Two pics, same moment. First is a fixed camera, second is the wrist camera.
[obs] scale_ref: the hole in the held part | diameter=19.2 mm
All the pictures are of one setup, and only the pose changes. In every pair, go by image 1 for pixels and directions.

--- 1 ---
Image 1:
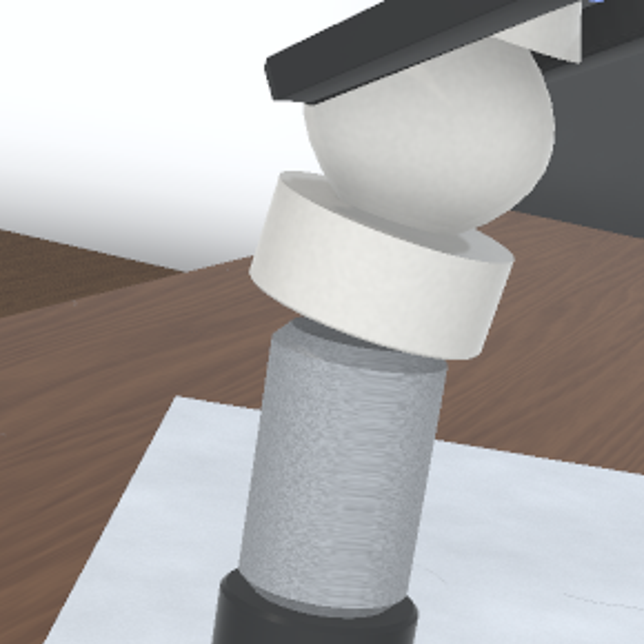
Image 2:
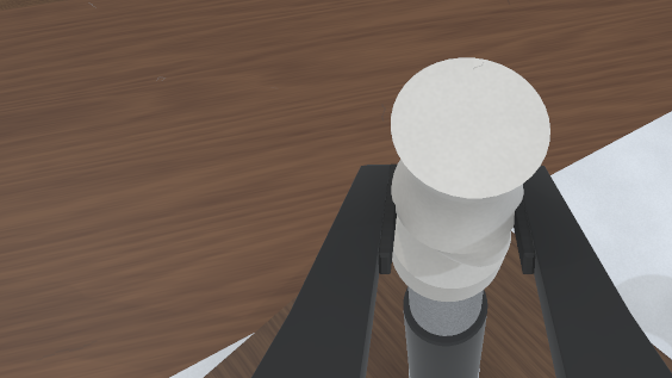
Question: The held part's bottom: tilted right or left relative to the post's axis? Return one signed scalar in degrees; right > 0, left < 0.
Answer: -9
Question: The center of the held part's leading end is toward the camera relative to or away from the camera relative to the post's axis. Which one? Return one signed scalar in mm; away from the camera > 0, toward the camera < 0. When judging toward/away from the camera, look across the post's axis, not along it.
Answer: 0.1
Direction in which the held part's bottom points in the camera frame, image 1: [-0.34, 0.88, 0.33]

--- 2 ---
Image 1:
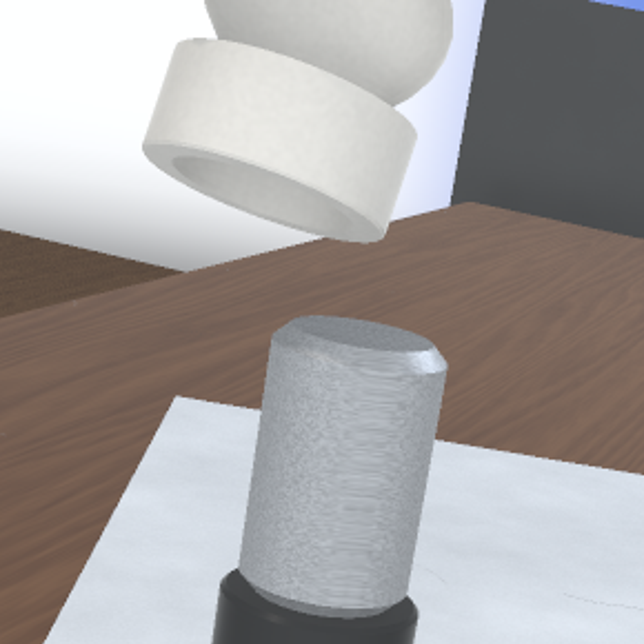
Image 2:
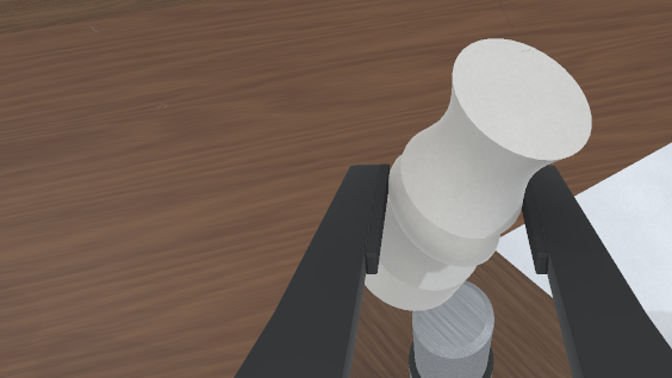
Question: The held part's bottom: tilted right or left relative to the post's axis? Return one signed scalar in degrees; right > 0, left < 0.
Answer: -10
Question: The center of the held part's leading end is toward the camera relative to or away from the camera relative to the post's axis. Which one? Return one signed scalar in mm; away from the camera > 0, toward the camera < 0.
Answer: -4.1
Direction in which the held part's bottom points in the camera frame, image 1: [-0.31, 0.95, -0.02]

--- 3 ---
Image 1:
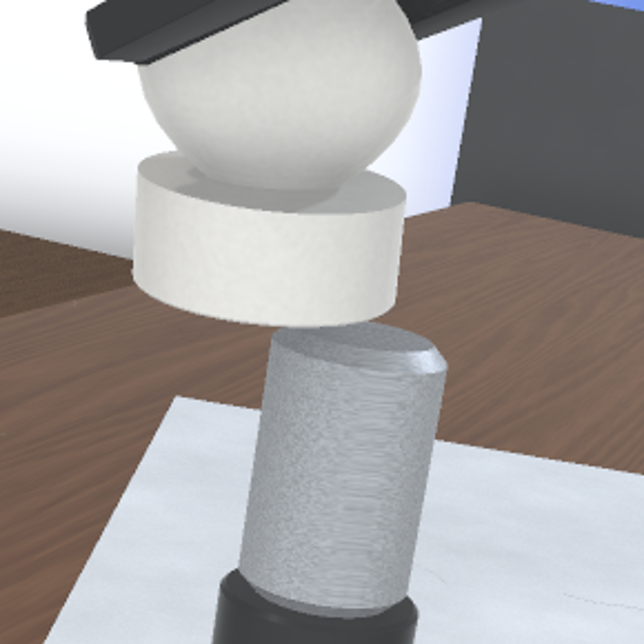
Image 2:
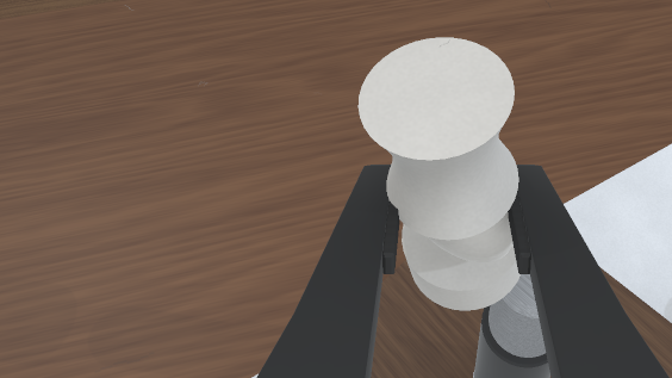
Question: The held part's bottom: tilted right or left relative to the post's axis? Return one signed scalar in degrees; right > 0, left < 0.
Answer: 3
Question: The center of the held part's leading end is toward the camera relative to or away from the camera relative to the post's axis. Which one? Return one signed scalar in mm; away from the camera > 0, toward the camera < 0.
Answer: -12.4
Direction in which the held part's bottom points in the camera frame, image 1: [-0.13, 0.90, 0.42]
